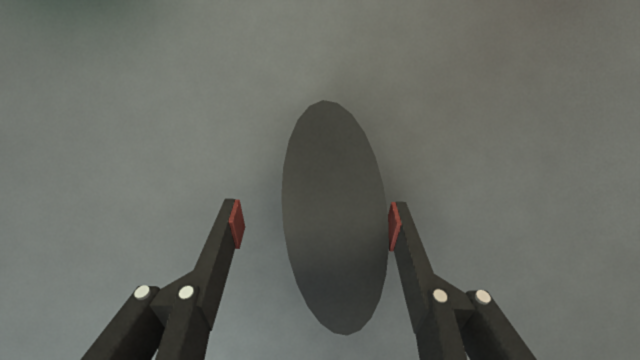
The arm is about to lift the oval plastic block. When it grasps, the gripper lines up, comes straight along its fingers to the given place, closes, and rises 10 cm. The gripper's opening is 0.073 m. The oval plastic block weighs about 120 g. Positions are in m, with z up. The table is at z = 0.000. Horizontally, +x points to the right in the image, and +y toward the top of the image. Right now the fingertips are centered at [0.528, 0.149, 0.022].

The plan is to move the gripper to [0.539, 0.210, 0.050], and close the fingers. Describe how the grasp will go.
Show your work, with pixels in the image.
Open fingertips: [249, 74] and [435, 78]
Their height above the table: 0.050 m
Way in: clear.
Between the pads: nothing. They close 0.022 m to the side of it.
Answer: The fingers miss it, and close on air.

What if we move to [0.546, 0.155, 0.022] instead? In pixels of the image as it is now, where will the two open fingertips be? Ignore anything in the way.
[277, 200] and [422, 203]

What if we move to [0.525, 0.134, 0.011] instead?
[242, 235] and [376, 238]

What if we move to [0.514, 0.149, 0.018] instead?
[217, 212] and [359, 214]
